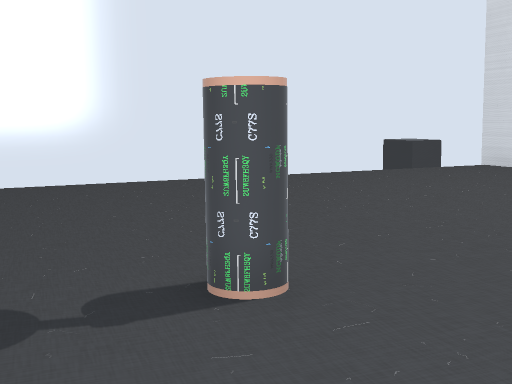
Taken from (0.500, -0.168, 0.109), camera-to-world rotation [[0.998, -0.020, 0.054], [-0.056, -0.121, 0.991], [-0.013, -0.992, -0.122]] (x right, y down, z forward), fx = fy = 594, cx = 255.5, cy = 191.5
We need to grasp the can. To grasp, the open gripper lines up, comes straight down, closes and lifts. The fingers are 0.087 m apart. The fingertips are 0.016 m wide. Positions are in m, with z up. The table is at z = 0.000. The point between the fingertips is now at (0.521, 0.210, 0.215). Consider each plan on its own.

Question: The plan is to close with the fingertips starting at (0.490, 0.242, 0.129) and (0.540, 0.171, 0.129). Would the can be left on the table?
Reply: No

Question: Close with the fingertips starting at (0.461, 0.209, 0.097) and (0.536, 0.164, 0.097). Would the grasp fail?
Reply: Yes.

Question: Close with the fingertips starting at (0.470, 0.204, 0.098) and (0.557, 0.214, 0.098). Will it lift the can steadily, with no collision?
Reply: Yes.

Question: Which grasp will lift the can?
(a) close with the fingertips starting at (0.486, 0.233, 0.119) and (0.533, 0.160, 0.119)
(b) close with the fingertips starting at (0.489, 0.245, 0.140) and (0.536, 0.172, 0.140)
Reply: (a)
